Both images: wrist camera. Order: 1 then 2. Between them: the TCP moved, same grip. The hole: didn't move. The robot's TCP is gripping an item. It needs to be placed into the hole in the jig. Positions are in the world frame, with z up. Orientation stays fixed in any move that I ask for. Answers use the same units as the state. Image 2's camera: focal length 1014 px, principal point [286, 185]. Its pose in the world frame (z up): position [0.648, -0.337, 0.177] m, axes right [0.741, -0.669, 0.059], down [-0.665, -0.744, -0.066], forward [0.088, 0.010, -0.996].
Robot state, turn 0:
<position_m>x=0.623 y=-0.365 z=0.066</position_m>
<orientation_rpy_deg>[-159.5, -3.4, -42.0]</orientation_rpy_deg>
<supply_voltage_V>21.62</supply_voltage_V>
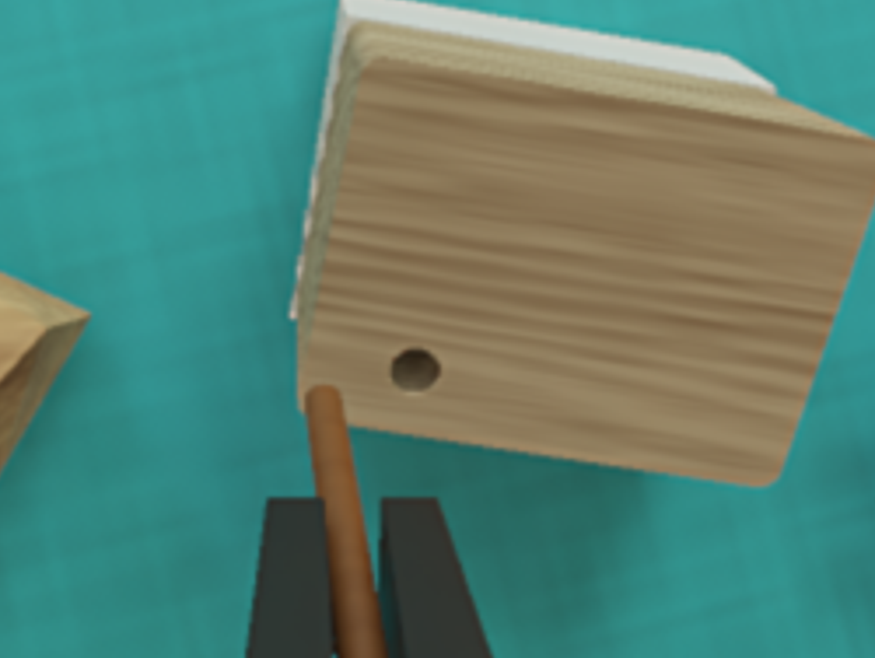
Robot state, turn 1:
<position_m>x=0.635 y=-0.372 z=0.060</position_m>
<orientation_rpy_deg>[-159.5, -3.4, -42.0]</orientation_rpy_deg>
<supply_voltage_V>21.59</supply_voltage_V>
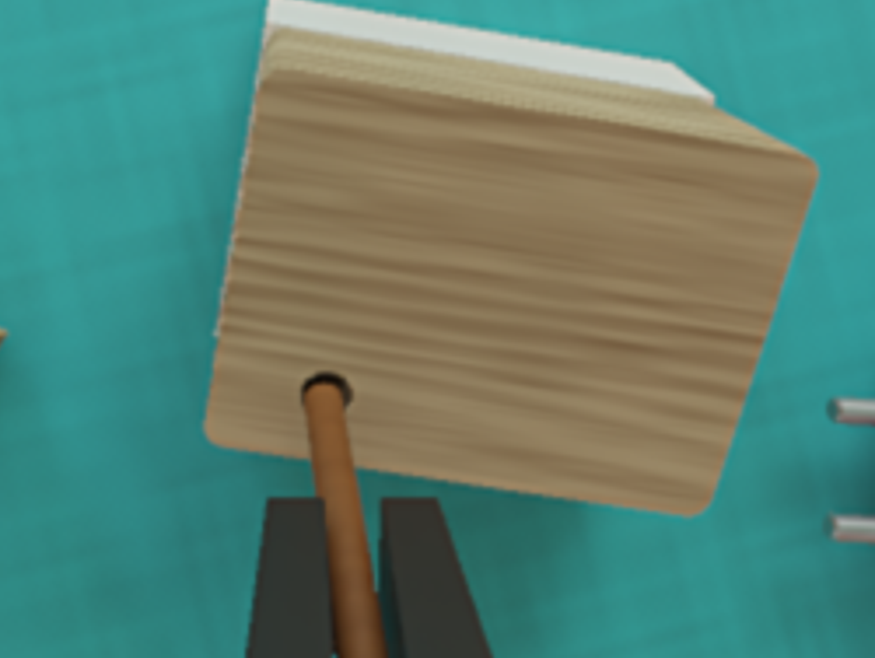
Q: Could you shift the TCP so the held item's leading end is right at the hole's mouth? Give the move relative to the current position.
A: x=0.001 y=0.000 z=-0.001
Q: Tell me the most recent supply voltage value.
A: 21.59 V
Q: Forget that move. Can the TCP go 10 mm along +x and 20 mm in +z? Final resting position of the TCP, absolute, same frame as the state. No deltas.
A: x=0.645 y=-0.372 z=0.080
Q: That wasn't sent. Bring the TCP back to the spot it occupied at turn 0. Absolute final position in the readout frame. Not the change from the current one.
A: x=0.623 y=-0.365 z=0.066
